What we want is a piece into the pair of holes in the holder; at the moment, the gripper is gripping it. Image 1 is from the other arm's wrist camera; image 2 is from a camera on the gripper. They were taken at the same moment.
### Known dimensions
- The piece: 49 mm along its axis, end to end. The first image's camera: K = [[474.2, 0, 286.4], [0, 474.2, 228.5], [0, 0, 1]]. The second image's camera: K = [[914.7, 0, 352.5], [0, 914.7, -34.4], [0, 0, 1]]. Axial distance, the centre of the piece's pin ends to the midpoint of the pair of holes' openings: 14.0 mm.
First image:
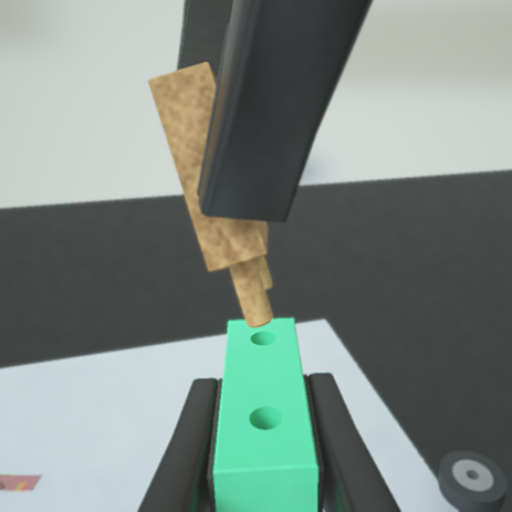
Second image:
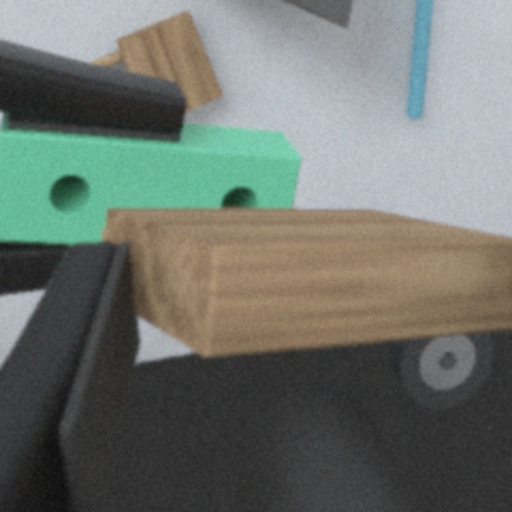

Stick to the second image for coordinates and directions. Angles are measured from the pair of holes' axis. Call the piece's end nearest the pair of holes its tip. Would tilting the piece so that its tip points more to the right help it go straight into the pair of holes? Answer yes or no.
yes
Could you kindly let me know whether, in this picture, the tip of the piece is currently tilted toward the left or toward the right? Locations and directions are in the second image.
The tip is tilted toward the left.
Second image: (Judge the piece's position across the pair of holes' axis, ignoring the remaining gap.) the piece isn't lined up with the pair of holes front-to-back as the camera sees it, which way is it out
back, away from the camera
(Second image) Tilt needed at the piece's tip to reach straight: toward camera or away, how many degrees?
Toward, 8°
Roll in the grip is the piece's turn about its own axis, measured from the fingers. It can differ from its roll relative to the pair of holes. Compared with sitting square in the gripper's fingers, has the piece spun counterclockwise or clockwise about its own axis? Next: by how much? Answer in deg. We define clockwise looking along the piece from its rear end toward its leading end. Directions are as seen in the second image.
6 deg clockwise
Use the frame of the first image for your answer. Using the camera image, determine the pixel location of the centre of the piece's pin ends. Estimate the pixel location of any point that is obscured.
(262, 304)
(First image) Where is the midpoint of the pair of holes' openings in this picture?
(264, 373)
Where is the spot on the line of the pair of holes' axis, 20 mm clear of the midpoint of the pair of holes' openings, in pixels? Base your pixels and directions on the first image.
(262, 293)
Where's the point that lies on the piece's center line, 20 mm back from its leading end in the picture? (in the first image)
(236, 220)
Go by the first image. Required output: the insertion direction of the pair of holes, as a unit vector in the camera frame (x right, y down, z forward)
[0.01, 0.94, 0.33]
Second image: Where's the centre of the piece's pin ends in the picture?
(206, 233)
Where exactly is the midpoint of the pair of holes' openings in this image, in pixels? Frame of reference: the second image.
(157, 199)
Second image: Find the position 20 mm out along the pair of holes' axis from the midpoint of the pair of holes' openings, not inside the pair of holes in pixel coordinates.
(170, 247)
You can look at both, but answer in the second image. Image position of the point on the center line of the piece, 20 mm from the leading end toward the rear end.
(264, 253)
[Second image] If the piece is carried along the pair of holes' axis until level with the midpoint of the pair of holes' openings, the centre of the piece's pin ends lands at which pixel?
(194, 201)
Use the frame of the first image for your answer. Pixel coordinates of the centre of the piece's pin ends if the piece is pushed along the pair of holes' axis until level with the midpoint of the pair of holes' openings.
(263, 356)
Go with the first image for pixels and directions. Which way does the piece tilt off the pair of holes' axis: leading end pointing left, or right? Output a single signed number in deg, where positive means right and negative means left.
15
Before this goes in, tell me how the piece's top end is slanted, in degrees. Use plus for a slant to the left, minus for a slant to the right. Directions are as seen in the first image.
+15°
